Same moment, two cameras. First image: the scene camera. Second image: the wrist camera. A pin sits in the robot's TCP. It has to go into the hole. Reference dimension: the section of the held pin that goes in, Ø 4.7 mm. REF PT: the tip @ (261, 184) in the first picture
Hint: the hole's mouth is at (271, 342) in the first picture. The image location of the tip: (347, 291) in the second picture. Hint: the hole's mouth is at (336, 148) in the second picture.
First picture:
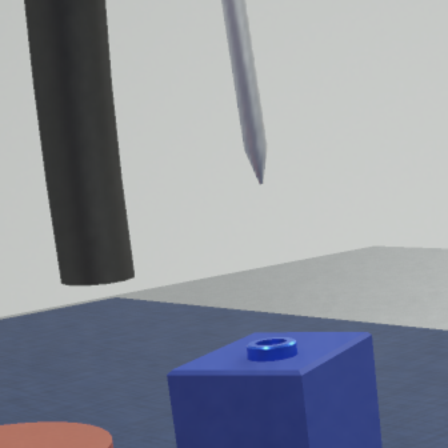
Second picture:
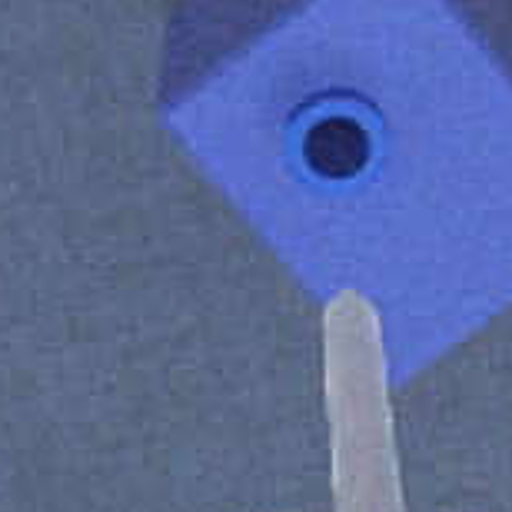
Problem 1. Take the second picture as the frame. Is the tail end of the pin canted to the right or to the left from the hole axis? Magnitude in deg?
0°

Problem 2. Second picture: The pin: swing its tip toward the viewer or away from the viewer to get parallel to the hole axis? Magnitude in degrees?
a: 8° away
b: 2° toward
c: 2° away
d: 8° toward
b

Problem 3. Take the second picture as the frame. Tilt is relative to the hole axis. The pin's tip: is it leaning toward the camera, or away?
away

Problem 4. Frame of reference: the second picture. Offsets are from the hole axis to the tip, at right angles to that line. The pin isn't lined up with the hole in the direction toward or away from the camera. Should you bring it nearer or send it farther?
Nearer
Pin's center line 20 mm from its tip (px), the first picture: (245, 81)
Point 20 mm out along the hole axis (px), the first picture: (260, 245)
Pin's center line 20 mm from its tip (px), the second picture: (356, 380)
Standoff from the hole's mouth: 32.2 mm
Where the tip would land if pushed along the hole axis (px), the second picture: (337, 165)
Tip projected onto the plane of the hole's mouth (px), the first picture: (279, 340)
